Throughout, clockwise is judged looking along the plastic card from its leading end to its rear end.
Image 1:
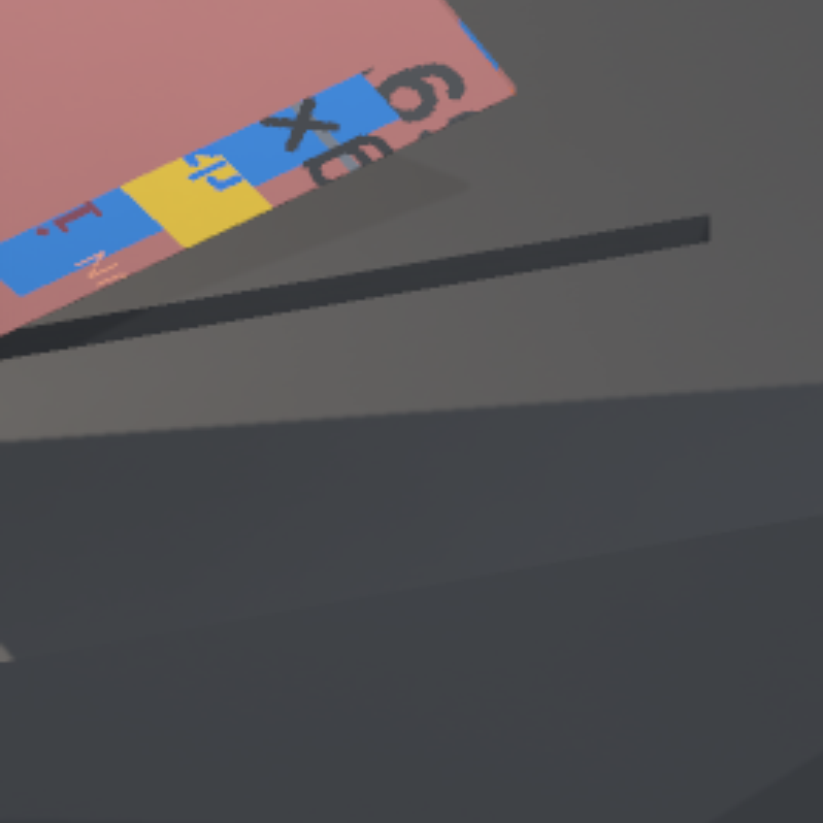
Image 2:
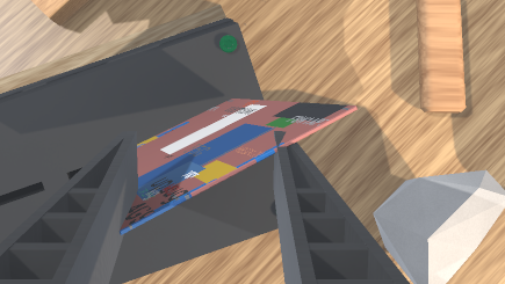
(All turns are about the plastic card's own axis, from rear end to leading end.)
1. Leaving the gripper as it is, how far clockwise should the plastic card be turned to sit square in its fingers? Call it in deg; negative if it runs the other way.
-25
